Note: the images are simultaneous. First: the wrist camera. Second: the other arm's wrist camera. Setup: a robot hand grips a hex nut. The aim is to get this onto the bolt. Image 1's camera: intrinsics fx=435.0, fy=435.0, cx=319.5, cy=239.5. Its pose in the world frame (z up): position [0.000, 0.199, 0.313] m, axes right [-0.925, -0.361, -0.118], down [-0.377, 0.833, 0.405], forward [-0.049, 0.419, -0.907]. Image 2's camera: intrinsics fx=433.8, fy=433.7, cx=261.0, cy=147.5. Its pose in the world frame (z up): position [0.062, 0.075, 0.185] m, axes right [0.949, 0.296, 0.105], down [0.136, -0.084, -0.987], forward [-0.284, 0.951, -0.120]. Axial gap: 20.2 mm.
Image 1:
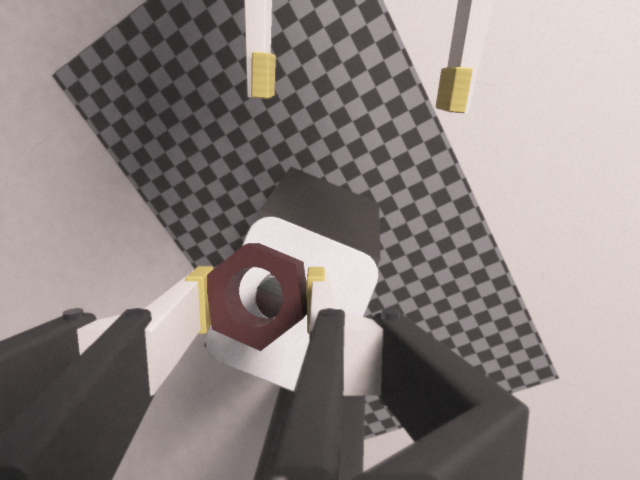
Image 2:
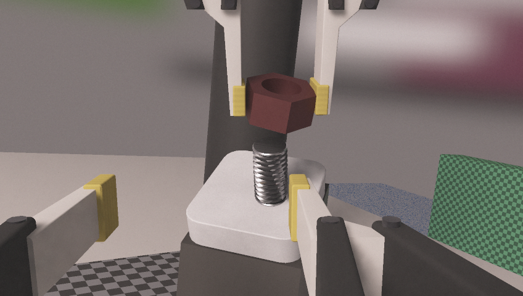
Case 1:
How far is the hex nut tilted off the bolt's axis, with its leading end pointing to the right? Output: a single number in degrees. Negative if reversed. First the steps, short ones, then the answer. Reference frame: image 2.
Leading end at [276, 116]
10 mm back along its center line: [279, 99]
If it were straight, that would be at [276, 99]
The difference has a component of 3.4 px to the right
At about 1.98 px/mm, that's 3.4 / 1.98 = 1.7 mm
Its tail end leans asin(1.7 / 10) = 10° that way, so its leading end points to the left
So: -10

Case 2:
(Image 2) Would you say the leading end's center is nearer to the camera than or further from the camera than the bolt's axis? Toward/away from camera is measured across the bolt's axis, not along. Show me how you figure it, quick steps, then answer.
Leading end at [276, 116], bolt at [269, 145]
Gap along the axis ≈ 20.2 mm
Pushed straight on, it lands at [277, 150]
Its miss has a component of 5.1 px nearer to the camera
Scale that way ≈ 0.95 px/mm
Offset = 5.1 / 0.95 = 5.4 mm
So: nearer
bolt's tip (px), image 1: [277, 298]
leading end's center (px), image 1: [265, 291]
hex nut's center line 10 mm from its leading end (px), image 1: [258, 294]
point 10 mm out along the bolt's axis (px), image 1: [276, 302]
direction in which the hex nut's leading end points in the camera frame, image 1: [0.12, -0.01, 0.99]
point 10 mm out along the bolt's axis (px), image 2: [269, 129]
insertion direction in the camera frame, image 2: [0.03, 0.85, 0.52]
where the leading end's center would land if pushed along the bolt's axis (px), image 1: [269, 285]
